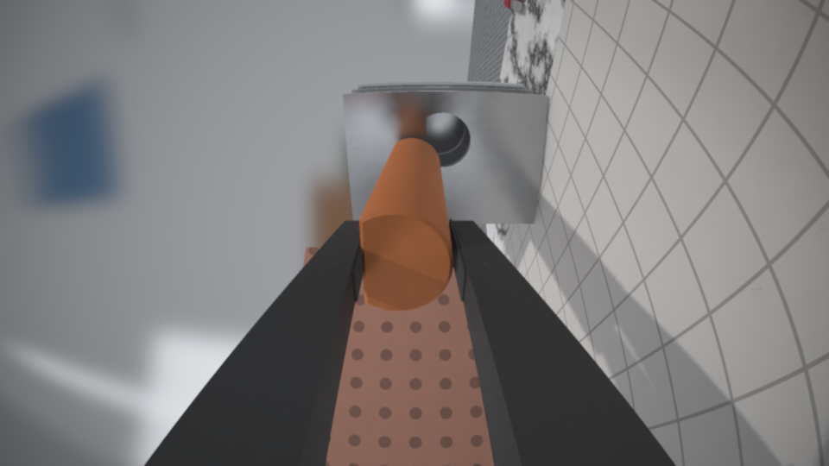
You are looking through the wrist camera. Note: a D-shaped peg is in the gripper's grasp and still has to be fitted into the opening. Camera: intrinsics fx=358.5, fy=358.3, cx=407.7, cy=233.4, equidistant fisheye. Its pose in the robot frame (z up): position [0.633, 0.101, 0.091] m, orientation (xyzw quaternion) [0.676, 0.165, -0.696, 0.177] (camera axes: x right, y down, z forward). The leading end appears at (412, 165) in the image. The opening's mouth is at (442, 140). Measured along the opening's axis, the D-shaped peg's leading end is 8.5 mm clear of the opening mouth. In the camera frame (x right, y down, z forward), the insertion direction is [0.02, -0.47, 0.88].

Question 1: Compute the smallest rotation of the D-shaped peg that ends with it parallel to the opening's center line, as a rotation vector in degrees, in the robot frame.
[0, 1, -4]
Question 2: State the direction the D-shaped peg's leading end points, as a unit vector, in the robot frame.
[-1.00, -0.06, -0.03]
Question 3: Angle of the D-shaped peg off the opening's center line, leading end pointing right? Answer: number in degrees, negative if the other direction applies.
2
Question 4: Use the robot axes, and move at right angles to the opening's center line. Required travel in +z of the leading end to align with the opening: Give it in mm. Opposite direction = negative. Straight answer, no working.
-21.3
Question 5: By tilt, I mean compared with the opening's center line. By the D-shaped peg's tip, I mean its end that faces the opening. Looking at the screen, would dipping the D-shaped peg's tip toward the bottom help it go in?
No
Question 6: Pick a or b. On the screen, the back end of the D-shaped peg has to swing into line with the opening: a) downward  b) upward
a
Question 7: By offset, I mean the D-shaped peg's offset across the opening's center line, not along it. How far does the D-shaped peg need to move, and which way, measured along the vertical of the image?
15.6 mm toward the top
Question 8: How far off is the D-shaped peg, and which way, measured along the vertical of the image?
15.6 mm toward the bottom
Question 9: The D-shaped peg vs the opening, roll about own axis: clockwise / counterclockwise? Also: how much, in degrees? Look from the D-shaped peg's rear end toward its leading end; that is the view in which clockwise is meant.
clockwise, 1°
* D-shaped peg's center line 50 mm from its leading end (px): (408, 186)
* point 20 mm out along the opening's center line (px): (444, 147)
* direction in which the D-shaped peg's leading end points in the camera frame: [0.05, -0.41, 0.91]
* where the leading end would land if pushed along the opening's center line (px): (412, 161)
